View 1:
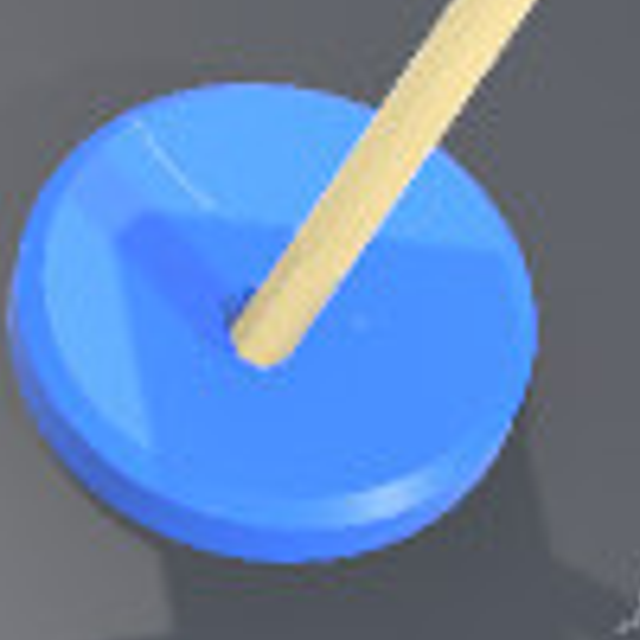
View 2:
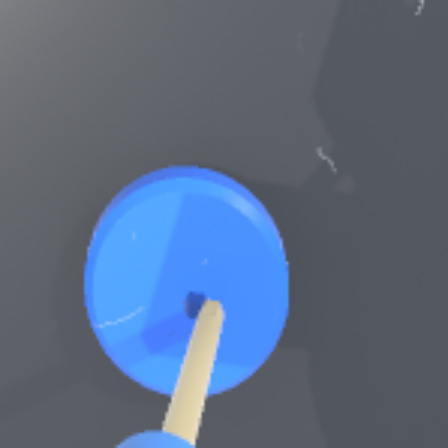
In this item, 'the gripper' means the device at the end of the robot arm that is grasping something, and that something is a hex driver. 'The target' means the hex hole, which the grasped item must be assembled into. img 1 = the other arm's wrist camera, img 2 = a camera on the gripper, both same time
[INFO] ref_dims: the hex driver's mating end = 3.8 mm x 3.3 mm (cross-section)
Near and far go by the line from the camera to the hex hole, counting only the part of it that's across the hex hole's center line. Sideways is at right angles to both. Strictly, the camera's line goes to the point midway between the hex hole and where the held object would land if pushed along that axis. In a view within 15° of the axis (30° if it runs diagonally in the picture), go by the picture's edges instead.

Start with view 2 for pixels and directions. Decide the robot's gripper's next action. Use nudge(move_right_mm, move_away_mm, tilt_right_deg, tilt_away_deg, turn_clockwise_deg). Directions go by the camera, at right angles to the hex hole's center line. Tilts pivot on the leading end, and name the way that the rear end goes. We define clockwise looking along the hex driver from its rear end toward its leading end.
nudge(-2.5, -0.6, 4, 15, 0)
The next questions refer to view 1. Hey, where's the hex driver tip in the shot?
(257, 347)
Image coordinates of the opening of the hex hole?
(254, 315)
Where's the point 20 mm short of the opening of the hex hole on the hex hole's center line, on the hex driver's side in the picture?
(315, 141)
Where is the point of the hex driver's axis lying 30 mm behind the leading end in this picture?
(469, 36)
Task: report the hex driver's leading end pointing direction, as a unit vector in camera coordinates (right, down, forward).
[-0.25, 0.57, 0.78]
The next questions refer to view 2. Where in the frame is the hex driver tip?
(212, 312)
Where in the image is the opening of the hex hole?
(195, 305)
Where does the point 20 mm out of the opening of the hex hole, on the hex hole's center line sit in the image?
(195, 385)
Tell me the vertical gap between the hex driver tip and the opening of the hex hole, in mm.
0.6 mm
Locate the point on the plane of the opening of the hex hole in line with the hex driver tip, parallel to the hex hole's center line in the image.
(212, 310)
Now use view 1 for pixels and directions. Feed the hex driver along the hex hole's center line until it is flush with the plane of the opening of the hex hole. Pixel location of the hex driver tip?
(255, 351)
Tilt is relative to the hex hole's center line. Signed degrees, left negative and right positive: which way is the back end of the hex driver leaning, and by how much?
+10°
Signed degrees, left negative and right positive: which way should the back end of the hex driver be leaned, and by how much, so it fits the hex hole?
-10°
